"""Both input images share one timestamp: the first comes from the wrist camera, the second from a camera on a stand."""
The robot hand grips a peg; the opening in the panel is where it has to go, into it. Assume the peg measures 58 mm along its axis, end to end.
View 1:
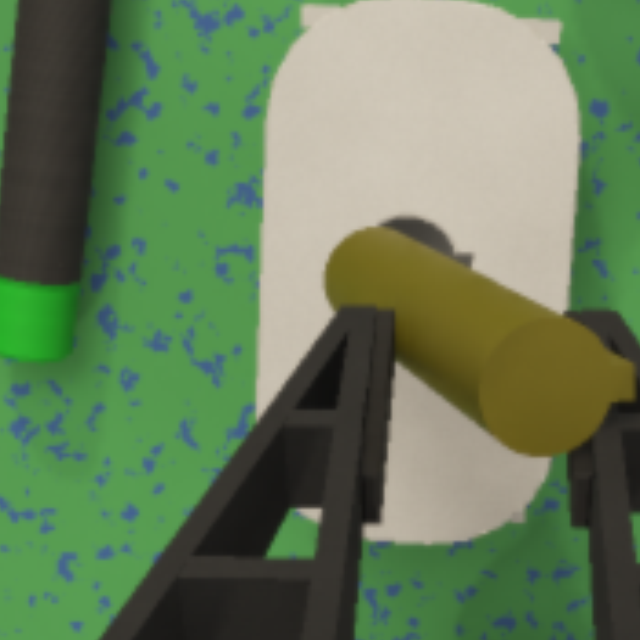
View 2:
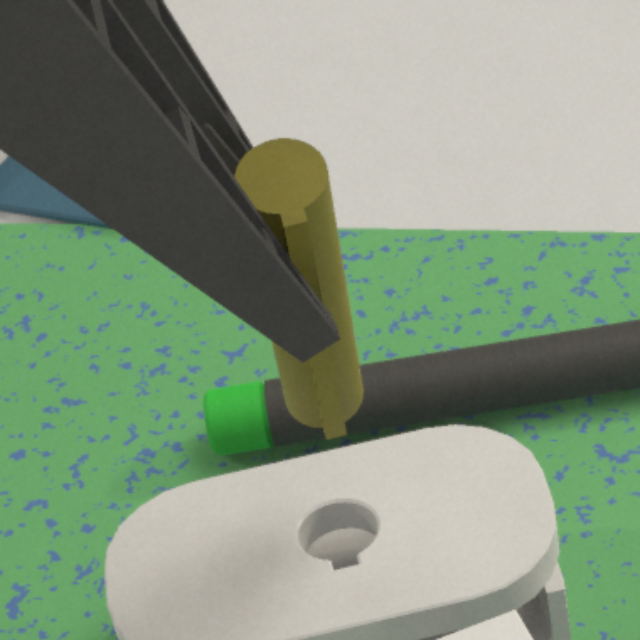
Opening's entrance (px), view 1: [407, 267]
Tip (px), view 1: [374, 278]
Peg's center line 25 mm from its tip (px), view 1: [435, 317]
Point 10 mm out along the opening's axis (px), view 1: [404, 279]
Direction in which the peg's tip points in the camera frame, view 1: [-0.32, -0.21, 0.92]
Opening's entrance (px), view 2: [337, 528]
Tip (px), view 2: [324, 393]
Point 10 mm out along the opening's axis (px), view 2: [327, 486]
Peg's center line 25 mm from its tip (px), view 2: [307, 308]
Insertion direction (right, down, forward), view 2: [0.13, 0.73, 0.67]
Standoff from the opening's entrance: 27.1 mm
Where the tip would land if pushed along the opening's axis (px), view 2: [351, 513]
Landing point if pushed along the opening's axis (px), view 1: [387, 245]
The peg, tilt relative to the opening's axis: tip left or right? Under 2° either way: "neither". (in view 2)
neither
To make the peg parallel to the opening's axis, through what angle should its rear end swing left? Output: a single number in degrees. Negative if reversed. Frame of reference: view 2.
1
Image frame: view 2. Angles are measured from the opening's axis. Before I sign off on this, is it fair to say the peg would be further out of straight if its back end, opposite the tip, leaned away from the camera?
No
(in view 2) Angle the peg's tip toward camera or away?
toward
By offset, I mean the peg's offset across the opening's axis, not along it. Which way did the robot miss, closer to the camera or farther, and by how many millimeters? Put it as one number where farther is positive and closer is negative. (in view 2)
+2.9 mm
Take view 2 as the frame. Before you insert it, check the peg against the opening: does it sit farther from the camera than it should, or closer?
Farther
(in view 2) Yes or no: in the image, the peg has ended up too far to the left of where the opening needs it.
No
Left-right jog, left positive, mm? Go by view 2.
2.8 mm
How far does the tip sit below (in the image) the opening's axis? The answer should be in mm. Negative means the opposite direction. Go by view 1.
-3.0
